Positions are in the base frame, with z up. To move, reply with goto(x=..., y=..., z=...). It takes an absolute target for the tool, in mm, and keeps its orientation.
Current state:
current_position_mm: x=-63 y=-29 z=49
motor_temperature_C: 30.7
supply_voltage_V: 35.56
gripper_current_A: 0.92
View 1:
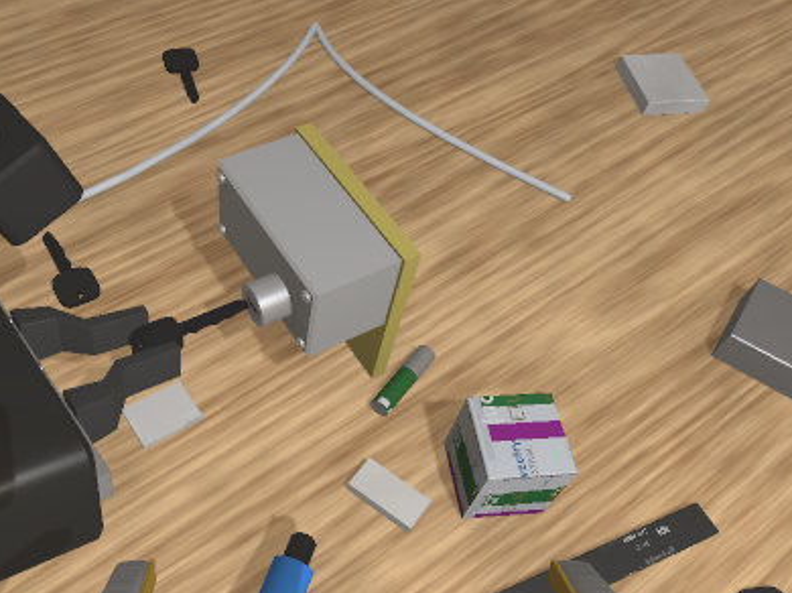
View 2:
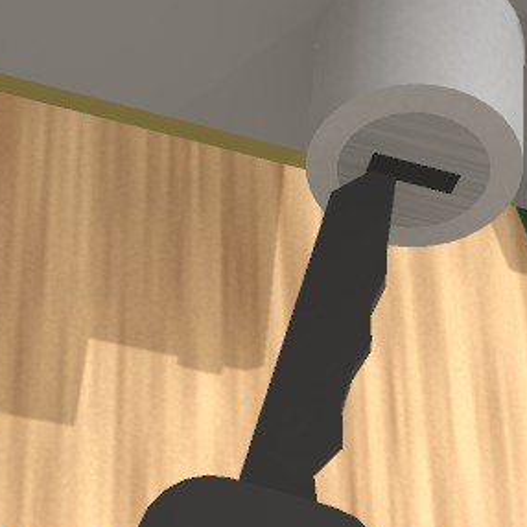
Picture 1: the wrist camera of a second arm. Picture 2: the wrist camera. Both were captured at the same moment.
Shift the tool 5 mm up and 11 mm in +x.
goto(x=-52, y=-29, z=54)
